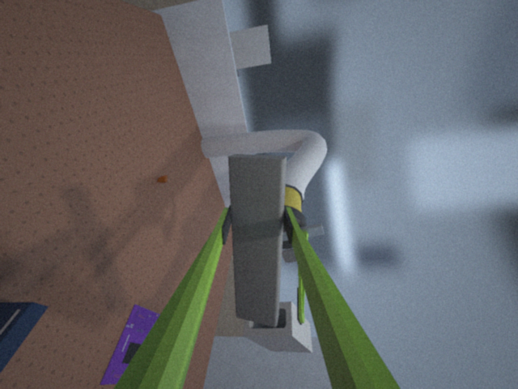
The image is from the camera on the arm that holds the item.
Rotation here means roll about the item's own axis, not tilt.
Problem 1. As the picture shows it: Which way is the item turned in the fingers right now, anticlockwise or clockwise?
Clockwise
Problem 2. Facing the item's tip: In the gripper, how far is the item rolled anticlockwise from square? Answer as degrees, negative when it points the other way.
15
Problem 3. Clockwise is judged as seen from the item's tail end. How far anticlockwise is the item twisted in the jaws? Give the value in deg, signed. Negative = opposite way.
-15
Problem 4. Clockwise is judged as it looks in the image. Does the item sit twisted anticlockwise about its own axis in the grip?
No
